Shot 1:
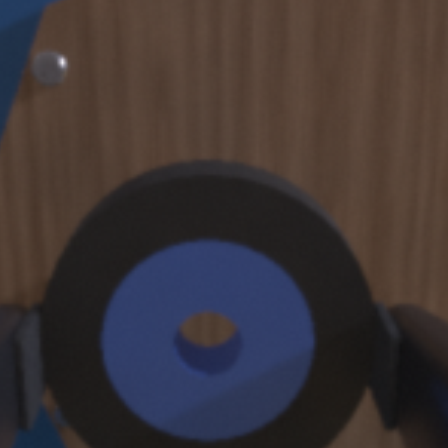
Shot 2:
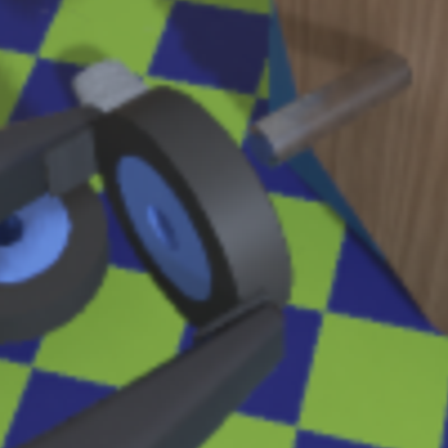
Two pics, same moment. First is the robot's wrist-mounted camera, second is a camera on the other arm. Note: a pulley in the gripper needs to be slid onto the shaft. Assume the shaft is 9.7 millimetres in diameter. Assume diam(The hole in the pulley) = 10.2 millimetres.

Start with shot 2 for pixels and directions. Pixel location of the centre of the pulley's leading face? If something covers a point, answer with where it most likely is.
[216, 197]

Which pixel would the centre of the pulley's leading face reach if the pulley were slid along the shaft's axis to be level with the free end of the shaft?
[270, 166]

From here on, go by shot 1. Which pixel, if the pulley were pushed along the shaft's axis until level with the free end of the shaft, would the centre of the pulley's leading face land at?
[207, 291]

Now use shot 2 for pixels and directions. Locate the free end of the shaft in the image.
[257, 149]

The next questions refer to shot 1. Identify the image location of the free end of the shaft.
[184, 283]

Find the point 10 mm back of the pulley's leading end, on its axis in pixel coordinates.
[207, 338]

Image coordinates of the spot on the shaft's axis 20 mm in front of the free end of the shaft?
[181, 321]

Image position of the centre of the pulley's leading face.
[207, 316]

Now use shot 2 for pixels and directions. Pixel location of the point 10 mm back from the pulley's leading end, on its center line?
[174, 221]

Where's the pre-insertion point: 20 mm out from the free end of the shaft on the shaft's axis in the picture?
[176, 195]

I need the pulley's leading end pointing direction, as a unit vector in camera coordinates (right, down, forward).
[0.82, -0.43, 0.38]
